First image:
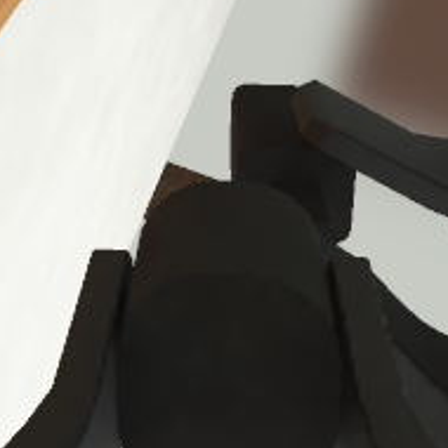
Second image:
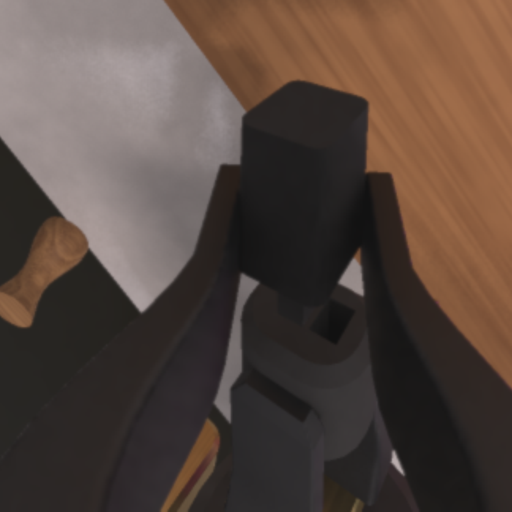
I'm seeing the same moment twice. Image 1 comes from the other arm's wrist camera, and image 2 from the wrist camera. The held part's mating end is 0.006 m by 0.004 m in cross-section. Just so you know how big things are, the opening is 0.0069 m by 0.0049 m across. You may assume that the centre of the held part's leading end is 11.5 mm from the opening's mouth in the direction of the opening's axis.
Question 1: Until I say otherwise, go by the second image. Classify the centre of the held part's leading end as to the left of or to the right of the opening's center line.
Left
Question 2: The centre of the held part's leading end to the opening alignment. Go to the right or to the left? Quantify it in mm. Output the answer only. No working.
Right, 4.8 mm
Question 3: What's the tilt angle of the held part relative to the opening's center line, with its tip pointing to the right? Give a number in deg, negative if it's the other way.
-1
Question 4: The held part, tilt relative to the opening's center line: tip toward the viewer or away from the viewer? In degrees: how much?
Toward, 2°
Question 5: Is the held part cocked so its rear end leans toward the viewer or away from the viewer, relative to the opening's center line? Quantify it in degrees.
Away, 2°
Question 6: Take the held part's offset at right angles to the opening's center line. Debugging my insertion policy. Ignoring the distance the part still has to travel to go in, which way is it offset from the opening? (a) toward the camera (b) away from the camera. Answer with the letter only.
a
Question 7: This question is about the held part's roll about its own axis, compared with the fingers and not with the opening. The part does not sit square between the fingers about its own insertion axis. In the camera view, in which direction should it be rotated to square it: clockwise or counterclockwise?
Counterclockwise
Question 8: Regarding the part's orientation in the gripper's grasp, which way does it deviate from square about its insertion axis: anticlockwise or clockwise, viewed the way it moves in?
Clockwise
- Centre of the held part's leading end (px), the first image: (303, 238)
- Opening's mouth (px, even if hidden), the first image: (221, 304)
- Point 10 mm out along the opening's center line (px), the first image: (222, 246)
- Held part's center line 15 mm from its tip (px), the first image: (288, 172)
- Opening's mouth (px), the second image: (332, 319)
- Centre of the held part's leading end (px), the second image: (300, 305)
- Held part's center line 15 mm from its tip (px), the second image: (303, 211)
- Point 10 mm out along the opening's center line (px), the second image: (333, 268)
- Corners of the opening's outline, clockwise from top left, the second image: (329, 296), (355, 310), (336, 345), (308, 329)
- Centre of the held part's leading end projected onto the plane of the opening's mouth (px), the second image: (300, 368)
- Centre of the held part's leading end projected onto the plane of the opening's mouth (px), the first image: (312, 304)
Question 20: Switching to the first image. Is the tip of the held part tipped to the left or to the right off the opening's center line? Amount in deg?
Right, 3°
